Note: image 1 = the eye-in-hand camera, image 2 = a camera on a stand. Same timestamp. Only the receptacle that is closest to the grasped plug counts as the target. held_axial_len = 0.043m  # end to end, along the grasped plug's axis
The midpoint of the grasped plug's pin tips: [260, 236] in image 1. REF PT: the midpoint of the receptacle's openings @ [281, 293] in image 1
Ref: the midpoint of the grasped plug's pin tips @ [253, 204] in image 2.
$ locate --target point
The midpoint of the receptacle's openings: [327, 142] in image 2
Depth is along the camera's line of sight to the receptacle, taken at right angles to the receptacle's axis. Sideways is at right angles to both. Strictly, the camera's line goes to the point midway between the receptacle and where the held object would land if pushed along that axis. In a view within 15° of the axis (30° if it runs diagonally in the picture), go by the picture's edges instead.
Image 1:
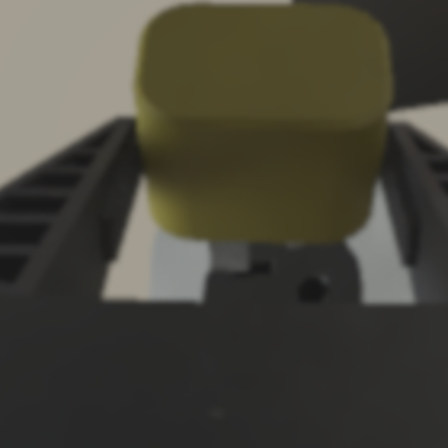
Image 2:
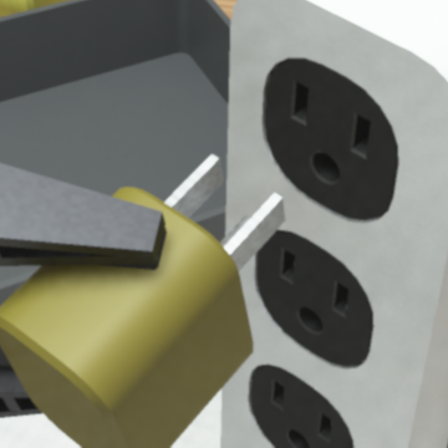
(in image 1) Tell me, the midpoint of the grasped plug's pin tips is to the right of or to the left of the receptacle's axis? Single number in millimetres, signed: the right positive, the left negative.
+0.4
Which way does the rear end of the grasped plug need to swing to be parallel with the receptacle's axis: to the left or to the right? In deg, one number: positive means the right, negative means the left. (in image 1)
-13
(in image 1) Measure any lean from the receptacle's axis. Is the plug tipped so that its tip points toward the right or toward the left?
Its tip points toward the left.
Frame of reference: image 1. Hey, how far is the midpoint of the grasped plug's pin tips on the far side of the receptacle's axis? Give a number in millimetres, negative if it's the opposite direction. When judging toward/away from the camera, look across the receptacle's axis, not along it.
-0.1
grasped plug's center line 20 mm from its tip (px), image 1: [261, 163]
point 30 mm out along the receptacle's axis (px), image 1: [243, 201]
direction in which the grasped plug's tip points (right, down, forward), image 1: [0.00, 0.62, 0.79]
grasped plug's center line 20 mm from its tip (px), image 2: [170, 292]
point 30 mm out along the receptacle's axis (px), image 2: [209, 237]
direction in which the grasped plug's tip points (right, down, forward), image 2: [0.62, -0.65, 0.43]
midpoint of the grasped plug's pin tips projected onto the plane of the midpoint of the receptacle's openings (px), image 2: [327, 144]
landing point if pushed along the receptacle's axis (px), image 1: [283, 293]
